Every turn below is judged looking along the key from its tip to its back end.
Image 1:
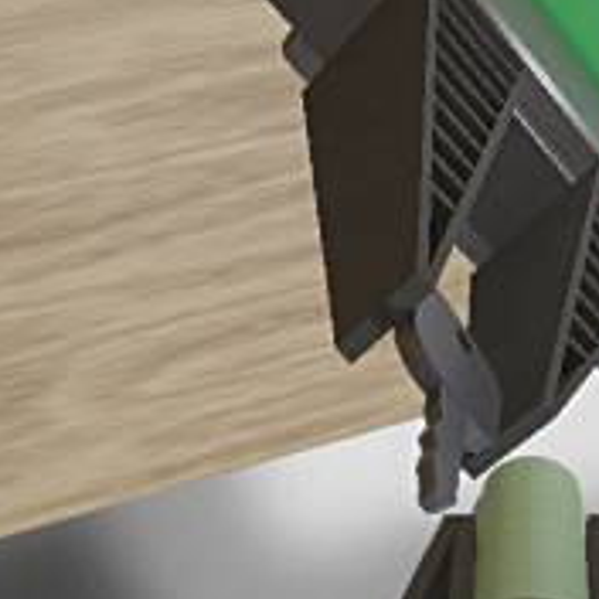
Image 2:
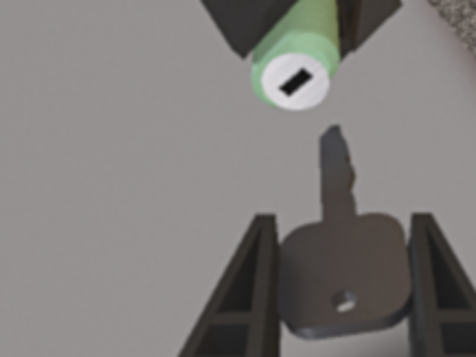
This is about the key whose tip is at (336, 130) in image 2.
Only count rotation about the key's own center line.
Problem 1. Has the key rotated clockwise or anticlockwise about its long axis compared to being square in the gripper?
clockwise
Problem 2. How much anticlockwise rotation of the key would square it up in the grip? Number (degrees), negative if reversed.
11.3
